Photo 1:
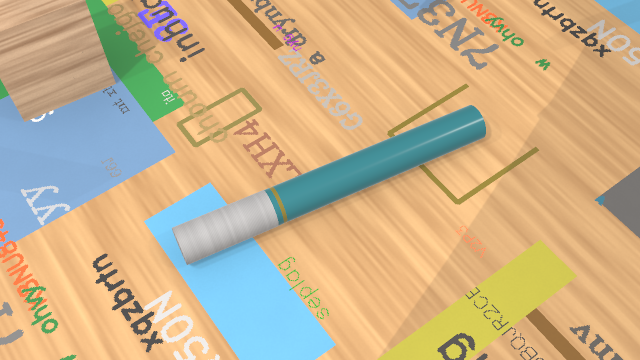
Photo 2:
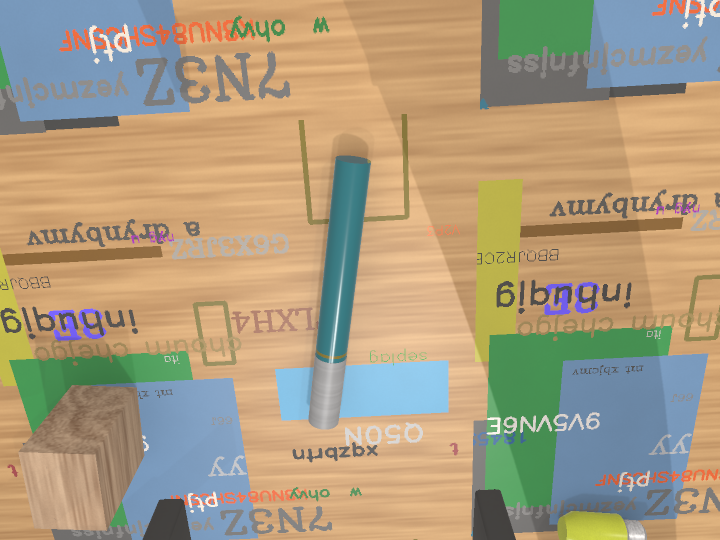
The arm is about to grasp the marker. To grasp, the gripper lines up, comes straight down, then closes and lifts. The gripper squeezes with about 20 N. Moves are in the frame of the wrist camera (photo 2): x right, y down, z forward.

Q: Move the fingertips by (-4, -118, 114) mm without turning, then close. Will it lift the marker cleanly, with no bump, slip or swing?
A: Yes.

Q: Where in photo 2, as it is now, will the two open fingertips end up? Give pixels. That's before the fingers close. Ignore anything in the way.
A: (254, 147) and (413, 142)

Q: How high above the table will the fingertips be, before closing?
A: 6 mm

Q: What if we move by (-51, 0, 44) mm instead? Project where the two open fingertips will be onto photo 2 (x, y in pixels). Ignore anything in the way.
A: (71, 467) and (287, 460)

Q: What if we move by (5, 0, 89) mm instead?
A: (268, 429) and (443, 424)

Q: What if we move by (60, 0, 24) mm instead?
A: (421, 491) and (664, 483)

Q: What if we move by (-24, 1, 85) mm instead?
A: (192, 434) and (370, 429)

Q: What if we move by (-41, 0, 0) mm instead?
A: (25, 526) and (305, 518)
